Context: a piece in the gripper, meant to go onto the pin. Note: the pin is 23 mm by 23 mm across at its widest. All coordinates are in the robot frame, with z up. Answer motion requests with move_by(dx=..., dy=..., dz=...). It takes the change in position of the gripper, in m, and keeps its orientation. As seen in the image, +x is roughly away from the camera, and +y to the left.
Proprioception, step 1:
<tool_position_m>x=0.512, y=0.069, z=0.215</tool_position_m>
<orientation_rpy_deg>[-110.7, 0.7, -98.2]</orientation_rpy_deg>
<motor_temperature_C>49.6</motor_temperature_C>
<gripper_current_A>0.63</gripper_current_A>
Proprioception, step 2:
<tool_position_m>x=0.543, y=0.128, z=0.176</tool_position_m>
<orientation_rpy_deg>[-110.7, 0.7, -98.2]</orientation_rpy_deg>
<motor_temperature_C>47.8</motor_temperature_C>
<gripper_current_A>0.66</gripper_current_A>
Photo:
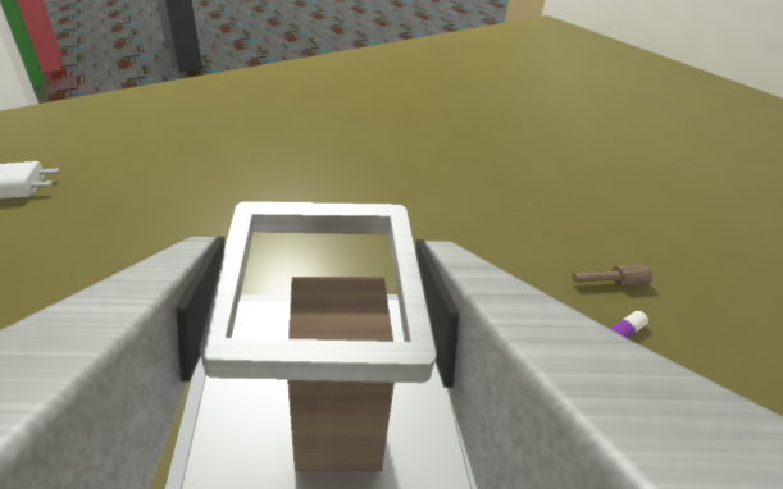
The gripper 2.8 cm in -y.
move_by(dx=0.000, dy=-0.028, dz=0.000)

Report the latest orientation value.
[-110.7, 0.7, -98.2]

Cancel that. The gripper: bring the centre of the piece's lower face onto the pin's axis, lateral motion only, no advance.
move_by(dx=-0.001, dy=-0.004, dz=0.000)

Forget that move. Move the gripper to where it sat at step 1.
move_by(dx=-0.031, dy=-0.059, dz=0.039)
